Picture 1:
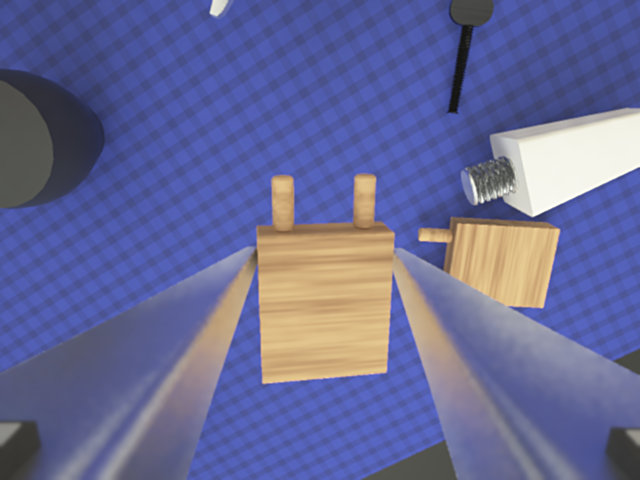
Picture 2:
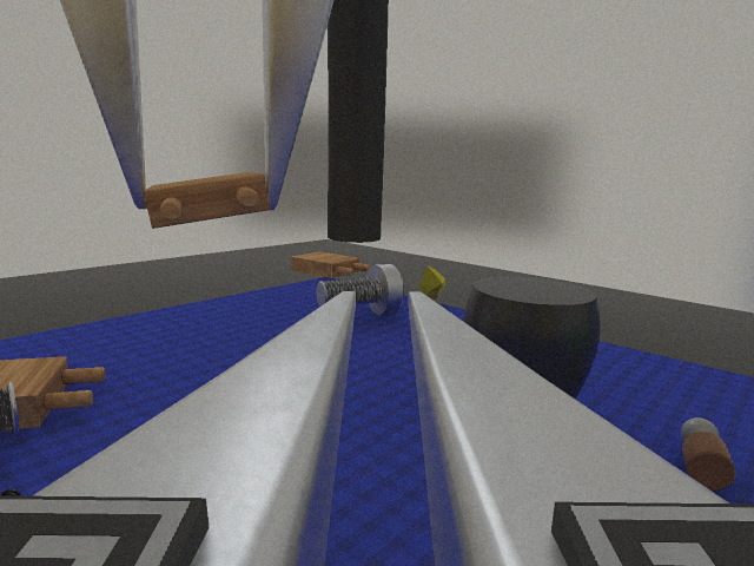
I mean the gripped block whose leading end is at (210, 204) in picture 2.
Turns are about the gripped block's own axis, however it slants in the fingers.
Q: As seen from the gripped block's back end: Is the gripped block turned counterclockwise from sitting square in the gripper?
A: no
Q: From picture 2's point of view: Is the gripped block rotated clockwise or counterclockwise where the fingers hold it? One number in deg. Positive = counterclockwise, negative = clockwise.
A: 9
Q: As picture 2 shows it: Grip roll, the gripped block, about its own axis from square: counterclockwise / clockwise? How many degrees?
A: 9° counterclockwise
